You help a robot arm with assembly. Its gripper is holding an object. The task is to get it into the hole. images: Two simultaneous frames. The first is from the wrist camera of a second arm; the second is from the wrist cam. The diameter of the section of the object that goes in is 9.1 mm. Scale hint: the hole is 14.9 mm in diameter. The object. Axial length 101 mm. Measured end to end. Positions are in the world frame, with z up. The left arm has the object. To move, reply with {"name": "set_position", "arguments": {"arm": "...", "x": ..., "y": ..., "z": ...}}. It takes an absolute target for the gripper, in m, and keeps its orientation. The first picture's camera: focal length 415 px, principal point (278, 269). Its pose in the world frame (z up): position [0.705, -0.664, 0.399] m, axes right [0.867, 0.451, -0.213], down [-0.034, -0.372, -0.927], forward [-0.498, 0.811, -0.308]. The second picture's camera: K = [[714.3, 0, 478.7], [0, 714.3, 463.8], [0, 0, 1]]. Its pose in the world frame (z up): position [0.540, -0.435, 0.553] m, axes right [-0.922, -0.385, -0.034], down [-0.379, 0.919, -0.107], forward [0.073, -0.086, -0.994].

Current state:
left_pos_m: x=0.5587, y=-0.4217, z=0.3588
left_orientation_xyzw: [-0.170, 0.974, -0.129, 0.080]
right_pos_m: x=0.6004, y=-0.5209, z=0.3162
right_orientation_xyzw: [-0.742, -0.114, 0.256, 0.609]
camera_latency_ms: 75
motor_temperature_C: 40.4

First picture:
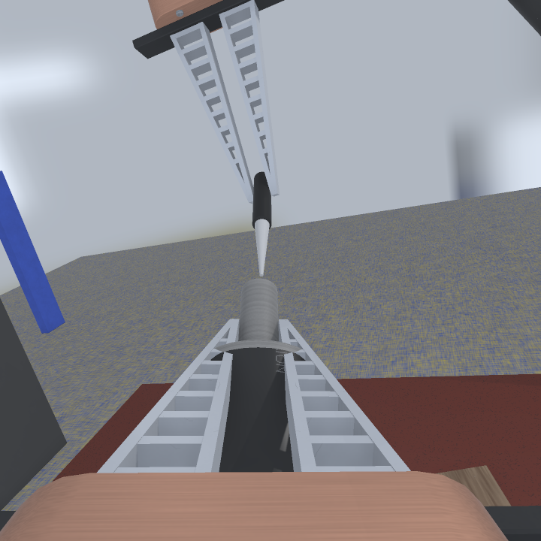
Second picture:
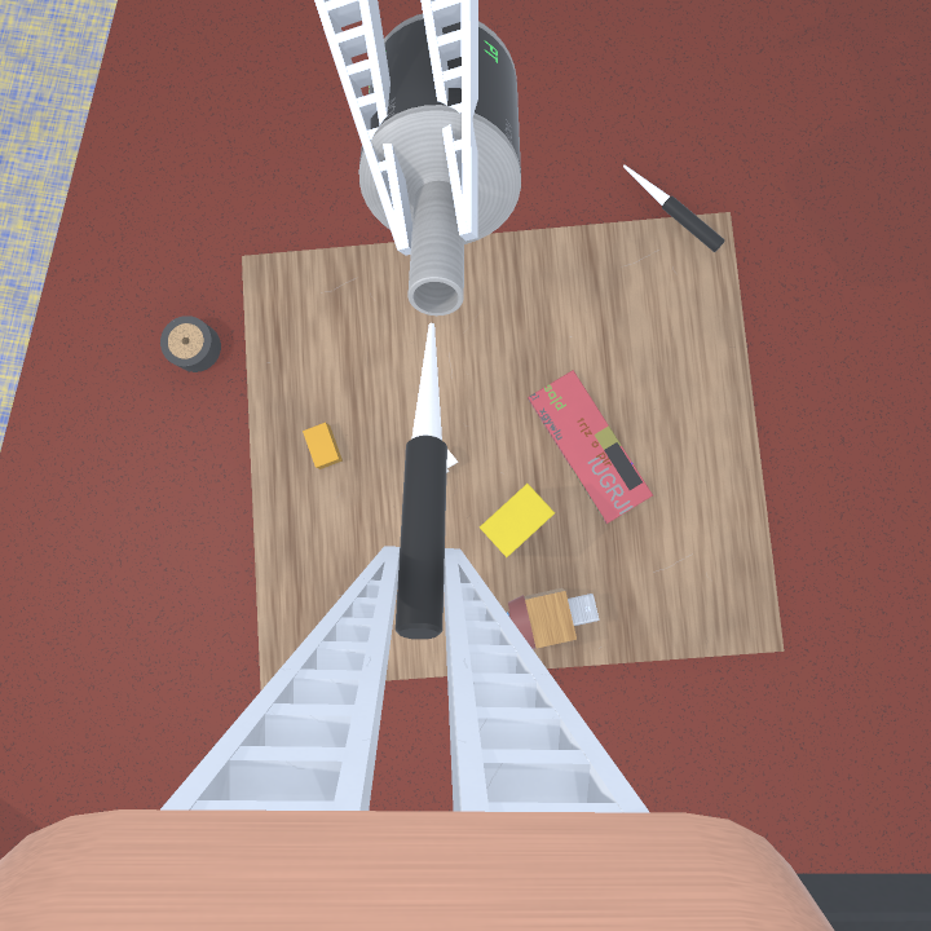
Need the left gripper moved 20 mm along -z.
{"name": "set_position", "arguments": {"arm": "left", "x": 0.5587, "y": -0.4217, "z": 0.3388}}
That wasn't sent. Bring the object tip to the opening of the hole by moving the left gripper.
{"name": "set_position", "arguments": {"arm": "left", "x": 0.5620, "y": -0.4317, "z": 0.3542}}
